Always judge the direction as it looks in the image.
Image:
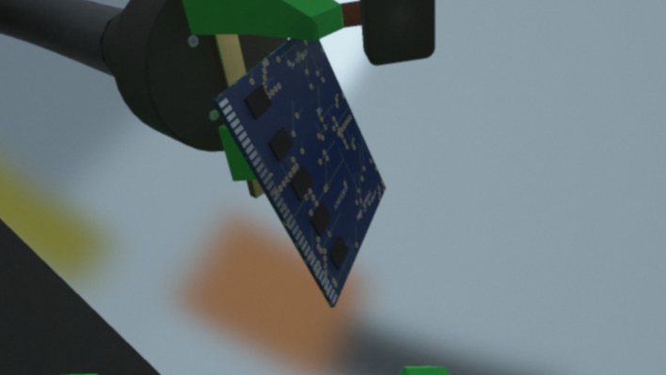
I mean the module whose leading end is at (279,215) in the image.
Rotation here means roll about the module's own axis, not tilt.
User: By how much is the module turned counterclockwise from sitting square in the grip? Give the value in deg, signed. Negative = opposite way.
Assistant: +19
